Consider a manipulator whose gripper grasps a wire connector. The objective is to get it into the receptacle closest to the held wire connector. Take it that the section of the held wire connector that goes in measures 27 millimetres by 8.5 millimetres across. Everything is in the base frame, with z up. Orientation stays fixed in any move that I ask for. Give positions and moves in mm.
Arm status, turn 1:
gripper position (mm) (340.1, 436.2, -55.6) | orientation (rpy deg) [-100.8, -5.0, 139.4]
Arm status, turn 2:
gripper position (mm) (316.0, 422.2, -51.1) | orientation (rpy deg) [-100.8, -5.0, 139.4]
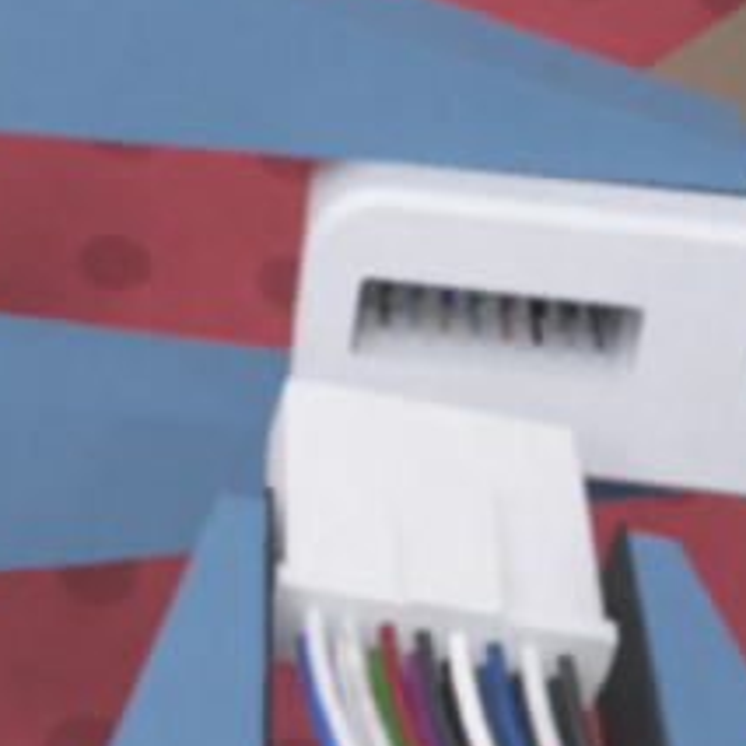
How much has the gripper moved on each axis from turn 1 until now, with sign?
(-24.1, -14.0, 4.5)
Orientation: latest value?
[-100.8, -5.0, 139.4]
